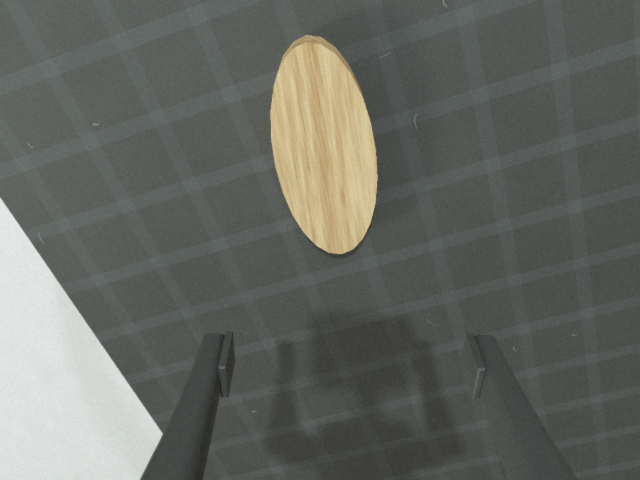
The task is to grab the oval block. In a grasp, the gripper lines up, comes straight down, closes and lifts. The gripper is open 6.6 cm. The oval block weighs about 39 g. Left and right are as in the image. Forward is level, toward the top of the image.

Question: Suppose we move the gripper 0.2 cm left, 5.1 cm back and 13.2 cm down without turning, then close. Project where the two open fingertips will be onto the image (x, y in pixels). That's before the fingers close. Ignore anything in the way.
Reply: [269, 252] and [392, 253]

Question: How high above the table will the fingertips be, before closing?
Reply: 1.0 cm

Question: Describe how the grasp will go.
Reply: A finger catches its edge, and pushes it aside.

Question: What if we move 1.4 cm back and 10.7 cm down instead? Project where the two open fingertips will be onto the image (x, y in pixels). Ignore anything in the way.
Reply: [266, 214] and [408, 215]
